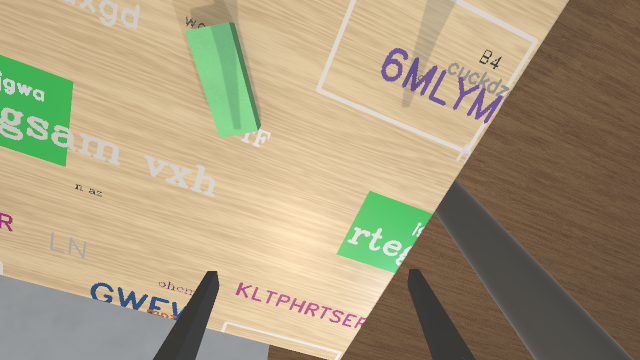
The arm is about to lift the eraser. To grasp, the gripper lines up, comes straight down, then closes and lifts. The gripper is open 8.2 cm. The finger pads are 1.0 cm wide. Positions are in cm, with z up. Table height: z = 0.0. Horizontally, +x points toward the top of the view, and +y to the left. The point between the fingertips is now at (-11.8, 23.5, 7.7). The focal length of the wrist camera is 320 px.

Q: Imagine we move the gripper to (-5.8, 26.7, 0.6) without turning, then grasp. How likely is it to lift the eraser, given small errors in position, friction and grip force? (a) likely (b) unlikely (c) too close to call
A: a

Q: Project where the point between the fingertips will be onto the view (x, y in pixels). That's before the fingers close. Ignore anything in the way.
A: (254, 103)
